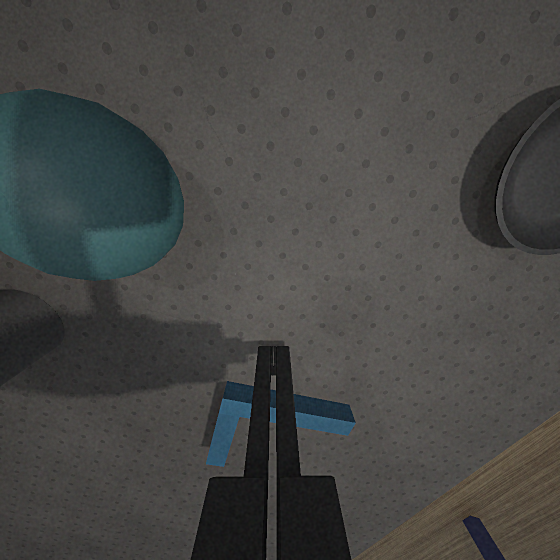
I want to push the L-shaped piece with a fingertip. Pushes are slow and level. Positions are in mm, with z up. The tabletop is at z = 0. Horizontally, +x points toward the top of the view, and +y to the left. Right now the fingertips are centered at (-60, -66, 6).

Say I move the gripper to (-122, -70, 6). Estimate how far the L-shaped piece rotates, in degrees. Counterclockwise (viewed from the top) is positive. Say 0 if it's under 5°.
-6
